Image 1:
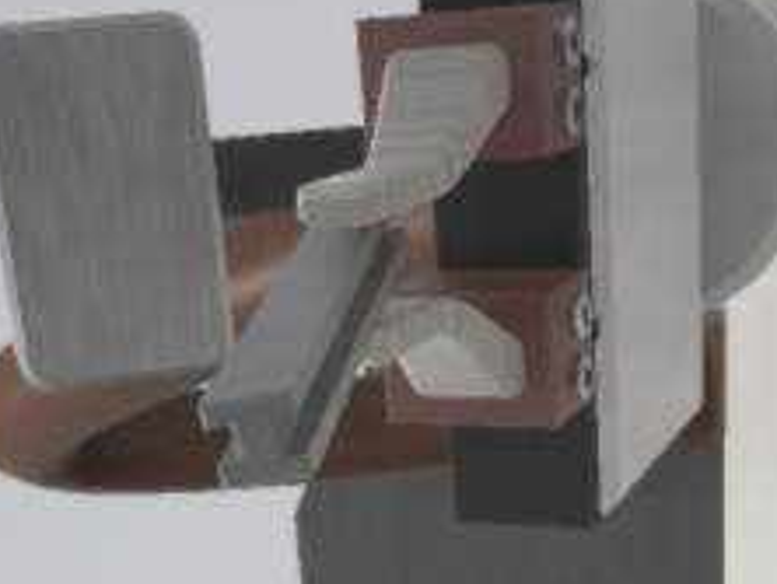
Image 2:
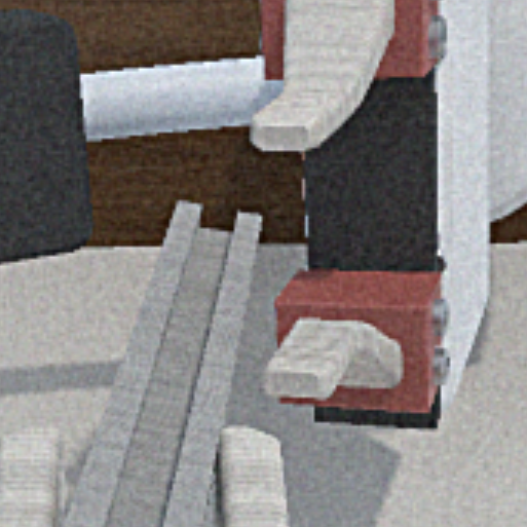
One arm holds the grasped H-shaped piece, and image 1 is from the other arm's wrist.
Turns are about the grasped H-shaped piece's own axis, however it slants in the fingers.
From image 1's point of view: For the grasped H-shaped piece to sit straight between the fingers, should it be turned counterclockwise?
no
